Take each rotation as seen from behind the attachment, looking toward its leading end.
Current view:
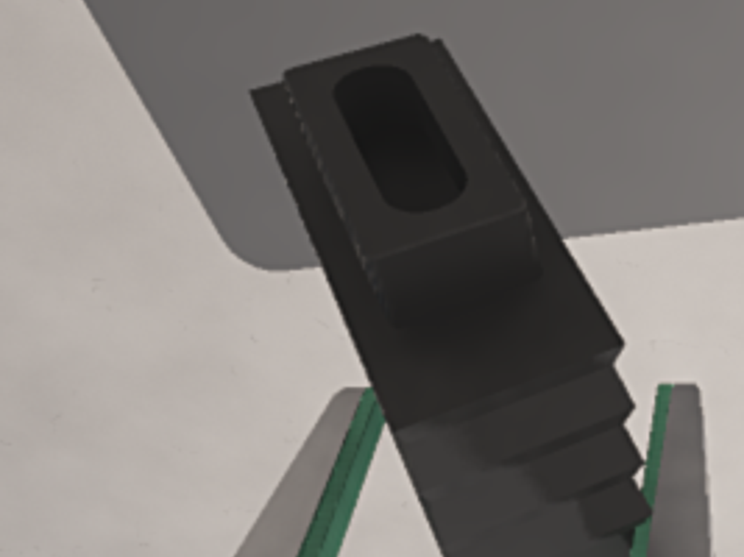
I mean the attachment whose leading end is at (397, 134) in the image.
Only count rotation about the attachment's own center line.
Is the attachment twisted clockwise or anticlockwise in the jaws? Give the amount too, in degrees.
30° clockwise
